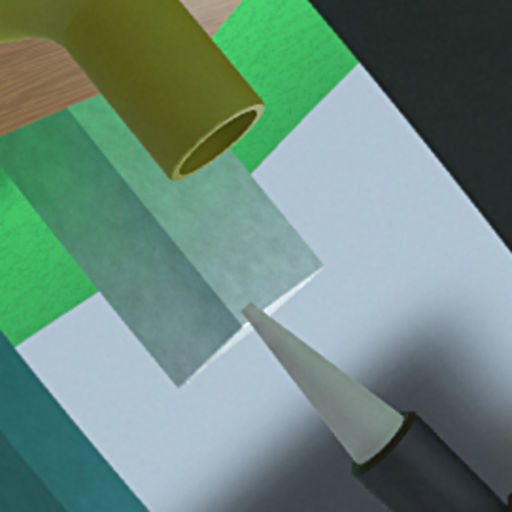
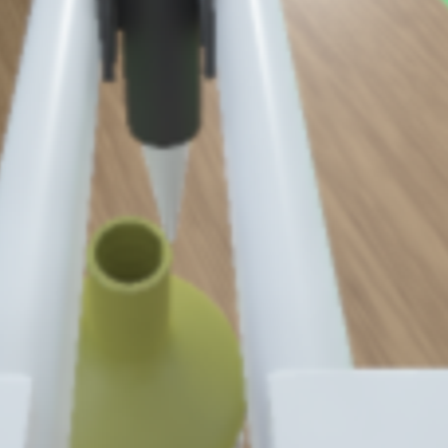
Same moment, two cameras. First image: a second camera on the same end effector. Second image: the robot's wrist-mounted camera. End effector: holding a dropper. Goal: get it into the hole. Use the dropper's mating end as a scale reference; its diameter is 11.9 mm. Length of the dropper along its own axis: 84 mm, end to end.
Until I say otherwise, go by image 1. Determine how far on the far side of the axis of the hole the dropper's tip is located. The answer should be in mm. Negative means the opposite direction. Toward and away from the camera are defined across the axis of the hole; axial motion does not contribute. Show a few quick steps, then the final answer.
Image 1: tip at (245, 306), hole at (218, 142)
Image 2: tip at (170, 237), hole at (129, 252)
Let g be the gap along the axis, d the offset away from image 1's camera, and s the offset to the right in image 1
s ≈ -14.6 mm
In image 1 it looks 25.0 mm out along the axis: 0.98 g + 0.22 d + 0.01 s = 25.0
In image 2 it looks 3.0 mm out along the axis: 0.55 g + 0.77 d + 0.33 s = 3.0
Solving: g = 27.8 mm, d = -9.7 mm
Final answer: -9.7
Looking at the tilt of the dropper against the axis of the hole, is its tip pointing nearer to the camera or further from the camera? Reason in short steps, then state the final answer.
If it were straight, the dropper would be seen about 86° from end-on
It's seen about 92° from end-on
Its tail end leans 92 - 86 = 6° further from the camera, so its tip points nearer to the camera
Final answer: nearer
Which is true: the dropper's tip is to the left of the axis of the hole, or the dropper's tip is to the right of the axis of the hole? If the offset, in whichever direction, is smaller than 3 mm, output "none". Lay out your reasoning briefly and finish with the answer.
Tip at (245, 306), hole at (218, 142)
Gap along the axis ≈ 28.0 mm
Pushed straight in, it lands at (147, 185)
Its miss has a component of 81.9 px to the left
Scale that way ≈ 5.62 px/mm
Offset = 81.9 / 5.62 = 14.6 mm
Final answer: left
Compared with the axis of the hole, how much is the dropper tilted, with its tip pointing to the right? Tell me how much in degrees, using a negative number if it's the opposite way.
-6
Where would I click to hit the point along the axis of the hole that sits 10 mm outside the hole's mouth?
(251, 183)
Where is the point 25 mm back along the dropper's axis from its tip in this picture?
(345, 405)
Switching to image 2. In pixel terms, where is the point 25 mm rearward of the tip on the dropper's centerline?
(166, 156)
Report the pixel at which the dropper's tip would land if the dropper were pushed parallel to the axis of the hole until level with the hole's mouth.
(168, 304)
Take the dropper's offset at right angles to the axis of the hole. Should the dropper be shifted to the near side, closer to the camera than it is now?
No
